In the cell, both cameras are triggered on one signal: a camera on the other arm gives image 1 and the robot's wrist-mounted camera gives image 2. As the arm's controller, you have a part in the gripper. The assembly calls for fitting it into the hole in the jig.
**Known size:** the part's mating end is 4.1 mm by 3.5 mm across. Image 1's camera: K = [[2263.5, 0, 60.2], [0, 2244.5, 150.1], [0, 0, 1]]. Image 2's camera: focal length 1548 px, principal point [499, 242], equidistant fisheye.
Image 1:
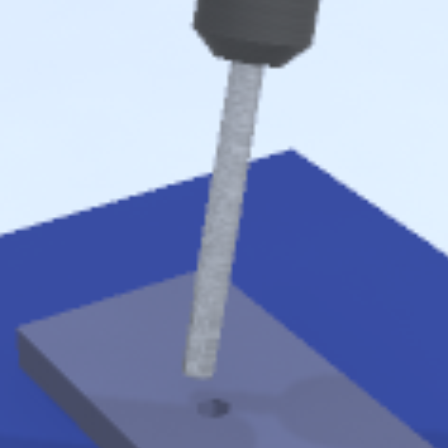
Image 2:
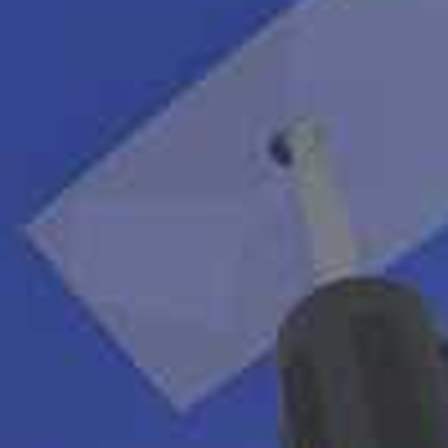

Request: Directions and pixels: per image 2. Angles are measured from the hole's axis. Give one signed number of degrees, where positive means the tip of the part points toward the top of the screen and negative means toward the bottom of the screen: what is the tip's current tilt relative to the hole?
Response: 8

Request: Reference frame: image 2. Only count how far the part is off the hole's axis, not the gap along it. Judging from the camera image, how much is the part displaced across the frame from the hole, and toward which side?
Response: 3.0 mm toward the right

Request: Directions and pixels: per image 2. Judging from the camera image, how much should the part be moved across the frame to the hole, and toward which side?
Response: 3.0 mm toward the left

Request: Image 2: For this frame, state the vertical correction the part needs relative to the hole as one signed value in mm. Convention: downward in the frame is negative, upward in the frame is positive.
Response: -2.3 mm

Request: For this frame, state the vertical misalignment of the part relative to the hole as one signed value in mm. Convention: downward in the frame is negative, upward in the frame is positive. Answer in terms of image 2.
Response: +2.3 mm

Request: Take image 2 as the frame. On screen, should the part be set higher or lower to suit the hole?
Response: lower

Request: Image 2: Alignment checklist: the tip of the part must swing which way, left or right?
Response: right

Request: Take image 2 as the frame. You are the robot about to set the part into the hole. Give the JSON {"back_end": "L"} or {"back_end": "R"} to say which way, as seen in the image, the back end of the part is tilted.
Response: {"back_end": "R"}

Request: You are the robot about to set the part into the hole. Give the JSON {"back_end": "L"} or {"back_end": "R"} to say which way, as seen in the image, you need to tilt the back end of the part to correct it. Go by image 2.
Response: {"back_end": "L"}
